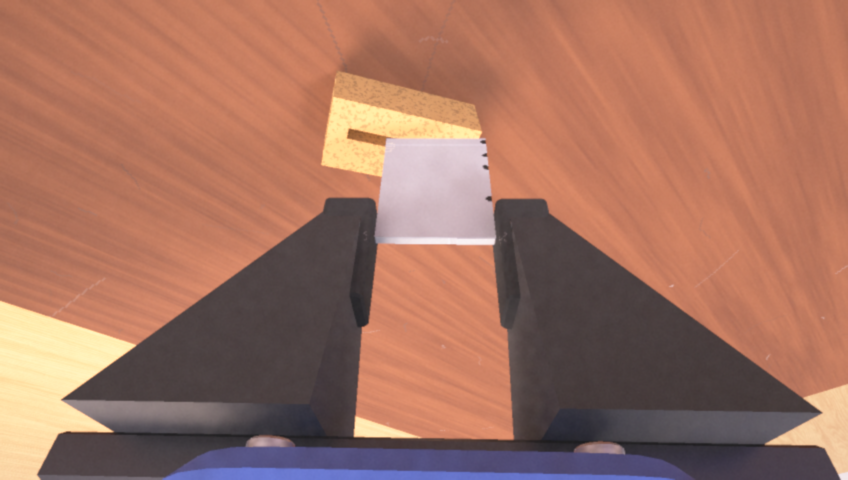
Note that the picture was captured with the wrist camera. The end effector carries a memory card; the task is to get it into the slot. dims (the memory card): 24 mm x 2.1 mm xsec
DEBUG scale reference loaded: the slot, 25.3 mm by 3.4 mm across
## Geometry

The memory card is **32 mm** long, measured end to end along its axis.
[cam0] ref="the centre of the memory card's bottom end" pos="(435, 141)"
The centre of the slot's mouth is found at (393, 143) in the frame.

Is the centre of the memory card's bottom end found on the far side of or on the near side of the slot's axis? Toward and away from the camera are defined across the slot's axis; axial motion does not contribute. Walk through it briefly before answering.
Leading end at (435, 141), slot at (393, 143)
Gap along the axis ≈ 11.6 mm
Pushed straight in, it lands at (431, 115)
Its miss has a component of 23.3 px to the near side
Scale that way ≈ 3.21 px/mm
Offset = 23.3 / 3.21 = 7.3 mm
Final answer: Near side
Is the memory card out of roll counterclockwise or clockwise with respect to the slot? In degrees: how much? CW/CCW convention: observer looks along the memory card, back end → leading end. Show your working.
Across its leading end, its midline runs from (386, 141) to (484, 141)
Matched to the slot, that would run from (388, 128) to (481, 153)
So it's rolled about 18° counterclockwise
Final answer: Counterclockwise, 18°
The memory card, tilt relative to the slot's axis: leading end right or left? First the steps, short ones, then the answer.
Leading end at (435, 141)
30 mm back along its center line: (435, 233)
If it were straight, that would be at (450, 228)
The difference has a component of 15.2 px left
At about 4.98 px/mm, that's 15.2 / 4.98 = 3.1 mm
Its back end leans asin(3.1 / 30) = 6° that way, so its leading end points right
Final answer: Right
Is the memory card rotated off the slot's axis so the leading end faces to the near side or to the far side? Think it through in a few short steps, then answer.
Leading end at (435, 141)
30 mm back along its center line: (435, 233)
If it were straight, that would be at (450, 228)
The difference has a component of 4.5 px to the far side
At about 3.46 px/mm, that's 4.5 / 3.46 = 1.3 mm
Its back end leans asin(1.3 / 30) = 2° that way, so its leading end points to the near side
Final answer: Near side
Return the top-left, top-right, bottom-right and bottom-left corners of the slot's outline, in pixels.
(348, 128), (438, 147), (435, 157), (346, 138)
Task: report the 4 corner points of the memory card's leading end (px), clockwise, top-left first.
(386, 137), (485, 138), (484, 145), (387, 144)
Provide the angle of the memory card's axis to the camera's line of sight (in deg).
37°
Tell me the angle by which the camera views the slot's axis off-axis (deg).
35°
